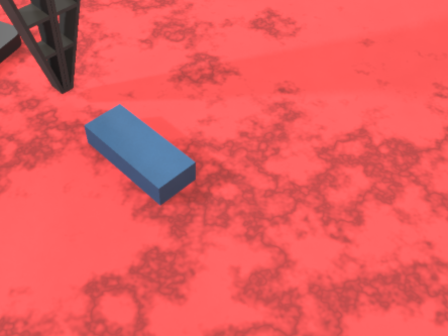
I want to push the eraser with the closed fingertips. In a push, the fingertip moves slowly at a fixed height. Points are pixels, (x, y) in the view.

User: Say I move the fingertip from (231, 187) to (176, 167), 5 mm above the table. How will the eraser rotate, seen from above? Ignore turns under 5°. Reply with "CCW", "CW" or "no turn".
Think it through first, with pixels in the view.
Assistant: In the view, it goes mostly left.
The center of mass is at (139, 151).
The push's line passes through the center of mass.
Pushing left, through the center of mass, slides it with almost no turn.
Answer: no turn
